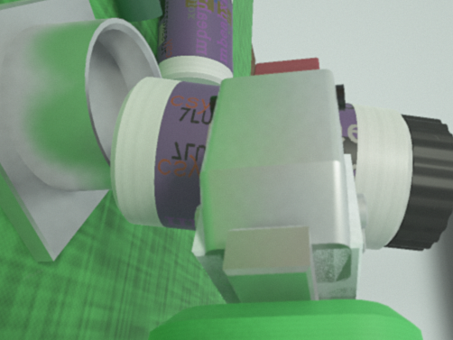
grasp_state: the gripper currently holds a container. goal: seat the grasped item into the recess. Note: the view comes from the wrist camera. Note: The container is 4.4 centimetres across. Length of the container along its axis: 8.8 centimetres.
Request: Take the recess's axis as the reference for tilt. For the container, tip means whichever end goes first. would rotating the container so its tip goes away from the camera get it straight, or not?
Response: yes

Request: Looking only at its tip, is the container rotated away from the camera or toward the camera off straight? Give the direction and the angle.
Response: Toward the camera, 5.4°

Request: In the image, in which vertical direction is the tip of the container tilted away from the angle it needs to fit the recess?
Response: Up

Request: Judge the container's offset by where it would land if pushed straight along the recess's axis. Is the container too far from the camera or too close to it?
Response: Too close to the camera, by 13.9 mm.

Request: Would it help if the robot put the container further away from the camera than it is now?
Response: Yes

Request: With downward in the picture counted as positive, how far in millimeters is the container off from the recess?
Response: +13.8 mm
